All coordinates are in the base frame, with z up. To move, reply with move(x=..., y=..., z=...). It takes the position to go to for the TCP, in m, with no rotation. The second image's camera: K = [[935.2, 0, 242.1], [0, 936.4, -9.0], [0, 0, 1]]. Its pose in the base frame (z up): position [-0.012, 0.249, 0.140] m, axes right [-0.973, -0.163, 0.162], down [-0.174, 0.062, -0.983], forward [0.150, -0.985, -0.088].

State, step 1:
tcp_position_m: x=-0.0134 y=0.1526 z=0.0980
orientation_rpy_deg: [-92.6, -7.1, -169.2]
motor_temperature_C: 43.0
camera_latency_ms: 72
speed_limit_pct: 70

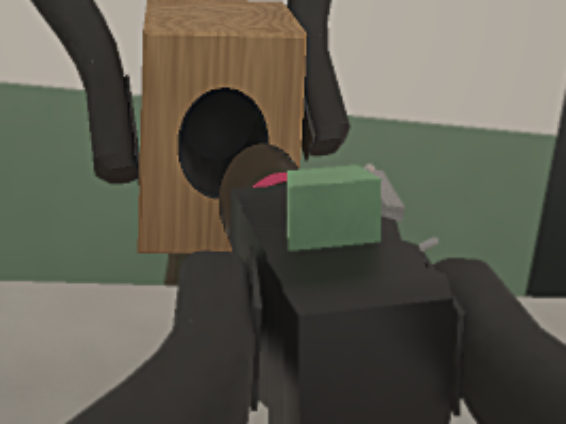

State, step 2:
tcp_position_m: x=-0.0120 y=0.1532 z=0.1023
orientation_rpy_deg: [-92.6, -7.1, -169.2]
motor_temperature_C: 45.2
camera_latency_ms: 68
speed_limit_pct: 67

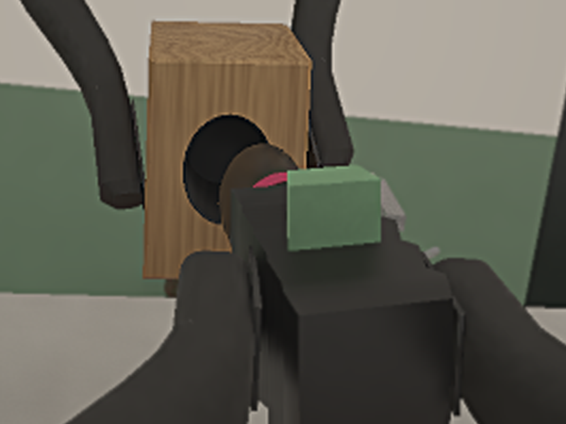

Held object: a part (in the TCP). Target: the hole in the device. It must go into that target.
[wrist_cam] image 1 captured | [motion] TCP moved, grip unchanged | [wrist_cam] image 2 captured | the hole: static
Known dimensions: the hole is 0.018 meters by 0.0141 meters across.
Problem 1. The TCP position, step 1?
x=-0.0134 y=0.1526 z=0.0980
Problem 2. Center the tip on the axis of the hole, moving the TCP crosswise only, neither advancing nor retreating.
move(x=-0.0101, y=0.1534, z=0.0970)
